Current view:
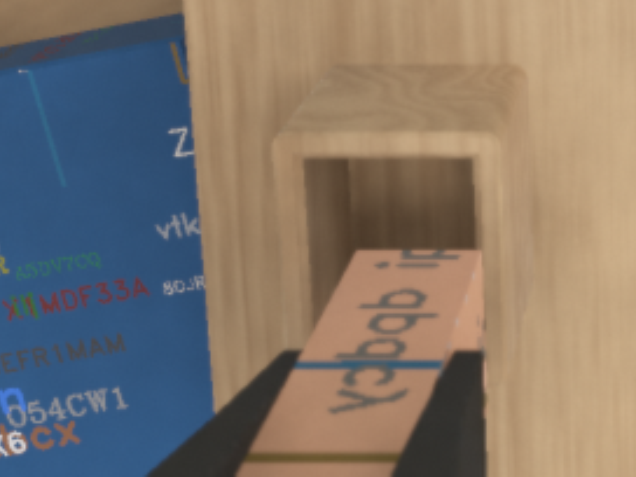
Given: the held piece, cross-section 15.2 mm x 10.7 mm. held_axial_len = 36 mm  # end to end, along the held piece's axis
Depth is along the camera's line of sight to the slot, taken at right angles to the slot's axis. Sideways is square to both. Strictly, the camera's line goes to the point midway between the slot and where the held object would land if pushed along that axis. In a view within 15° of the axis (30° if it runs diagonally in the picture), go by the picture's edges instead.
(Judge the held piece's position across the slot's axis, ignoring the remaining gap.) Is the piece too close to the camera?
No.

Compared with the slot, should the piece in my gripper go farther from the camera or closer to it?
It should go closer to the camera.

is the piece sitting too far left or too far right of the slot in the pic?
too far right

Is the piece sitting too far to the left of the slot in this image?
No

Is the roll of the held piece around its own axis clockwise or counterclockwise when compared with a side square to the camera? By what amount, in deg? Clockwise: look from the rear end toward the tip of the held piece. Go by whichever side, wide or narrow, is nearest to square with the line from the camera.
Counterclockwise, 22.0°
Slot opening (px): (391, 263)
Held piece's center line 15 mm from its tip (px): (386, 424)
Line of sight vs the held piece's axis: 29.5°
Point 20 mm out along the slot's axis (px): (337, 375)
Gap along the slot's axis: 6.6 mm
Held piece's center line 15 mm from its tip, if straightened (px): (386, 423)
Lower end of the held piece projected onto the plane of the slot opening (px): (437, 296)
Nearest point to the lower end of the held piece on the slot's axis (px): (375, 296)
